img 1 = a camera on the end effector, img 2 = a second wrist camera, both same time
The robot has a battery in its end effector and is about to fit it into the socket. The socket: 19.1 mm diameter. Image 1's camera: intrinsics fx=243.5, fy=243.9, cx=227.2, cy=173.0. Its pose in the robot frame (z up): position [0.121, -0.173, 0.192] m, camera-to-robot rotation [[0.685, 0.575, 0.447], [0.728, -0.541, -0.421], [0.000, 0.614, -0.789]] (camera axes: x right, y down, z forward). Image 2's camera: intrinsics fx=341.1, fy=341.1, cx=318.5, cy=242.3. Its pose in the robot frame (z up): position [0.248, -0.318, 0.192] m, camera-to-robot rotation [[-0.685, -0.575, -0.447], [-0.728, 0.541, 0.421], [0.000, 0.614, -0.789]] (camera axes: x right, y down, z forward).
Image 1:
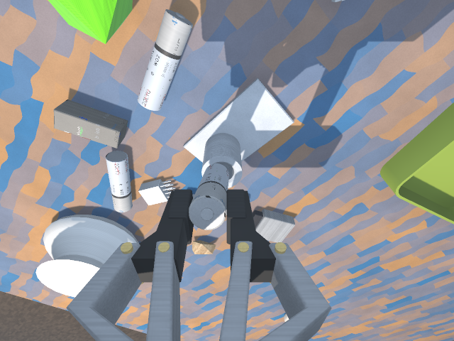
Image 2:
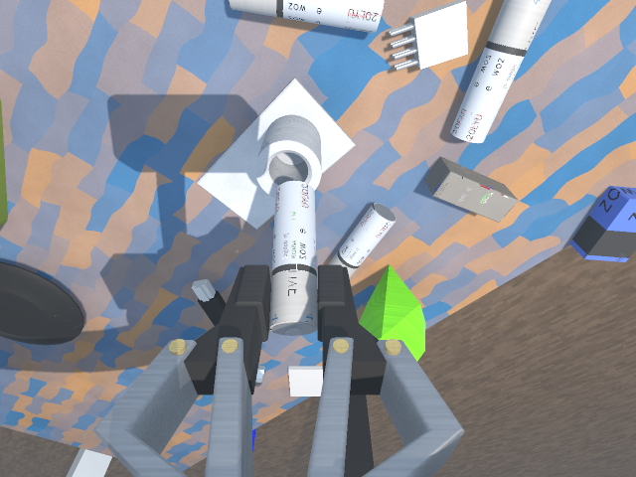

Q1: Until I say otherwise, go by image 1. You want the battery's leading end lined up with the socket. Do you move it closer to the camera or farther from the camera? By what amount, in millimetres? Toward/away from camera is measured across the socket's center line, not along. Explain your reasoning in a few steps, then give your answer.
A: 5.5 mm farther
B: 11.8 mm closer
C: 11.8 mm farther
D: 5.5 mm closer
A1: Image 1: tip at (216, 175), socket at (221, 173)
Image 2: tip at (295, 192), socket at (288, 172)
Let g be the gap along the axis, d the offset away from image 1's camera, and s the offset to the right in image 1
s ≈ -3.9 mm
In image 1 it looks 1.4 mm out along the axis: 0.61 g + 0.79 d + 0.01 s = 1.4
In image 2 it looks 8.6 mm out along the axis: 0.45 g - 0.88 d + 0.13 s = 8.6
Solving: g = 9.5 mm, d = -5.5 mm
Answer: A

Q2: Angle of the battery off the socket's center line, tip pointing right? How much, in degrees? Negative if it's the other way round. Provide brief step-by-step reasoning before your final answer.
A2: Tip at (216, 175)
50 mm back along its center line: (210, 201)
If it were straight, that would be at (213, 229)
The difference has a component of 4.3 px left
At about 1.79 px/mm, that's 4.3 / 1.79 = 2.4 mm
Its rear end leans asin(2.4 / 50) = 3° that way, so its tip points right
Answer: 3

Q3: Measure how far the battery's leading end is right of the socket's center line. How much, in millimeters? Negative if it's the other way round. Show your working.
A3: Tip at (216, 175), socket at (221, 173)
Gap along the axis ≈ 9.4 mm
Pushed straight in, it lands at (217, 167)
Its miss has a component of 5.1 px left
Scale that way ≈ 1.29 px/mm
Offset = 5.1 / 1.29 = 4.0 mm
Answer: -4.0

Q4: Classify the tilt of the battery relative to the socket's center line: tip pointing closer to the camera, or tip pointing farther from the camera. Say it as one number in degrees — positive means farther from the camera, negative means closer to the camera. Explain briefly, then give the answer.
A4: Tip at (216, 175)
50 mm back along its center line: (210, 201)
If it were straight, that would be at (213, 229)
The difference has a component of 22.6 px closer to the camera
At about 1.22 px/mm, that's 22.6 / 1.22 = 18.5 mm
Its rear end leans asin(18.5 / 50) = 22° that way, so its tip points farther from the camera
Answer: 22

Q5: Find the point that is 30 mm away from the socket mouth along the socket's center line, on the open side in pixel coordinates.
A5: (221, 200)

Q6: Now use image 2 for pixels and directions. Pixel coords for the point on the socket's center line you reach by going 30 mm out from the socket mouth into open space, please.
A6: (283, 205)

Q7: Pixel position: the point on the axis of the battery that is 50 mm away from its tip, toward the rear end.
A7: (294, 292)

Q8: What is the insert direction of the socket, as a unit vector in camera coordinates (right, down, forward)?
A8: [0.00, -0.61, 0.79]

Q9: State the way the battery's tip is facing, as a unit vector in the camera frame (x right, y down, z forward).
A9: [-0.03, -0.86, 0.50]

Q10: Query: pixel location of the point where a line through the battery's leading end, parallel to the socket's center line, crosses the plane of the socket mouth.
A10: (296, 183)

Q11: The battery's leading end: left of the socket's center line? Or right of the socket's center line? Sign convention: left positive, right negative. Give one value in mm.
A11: -4.5

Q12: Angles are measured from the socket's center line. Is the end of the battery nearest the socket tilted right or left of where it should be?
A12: left

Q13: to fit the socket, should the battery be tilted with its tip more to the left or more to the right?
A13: right
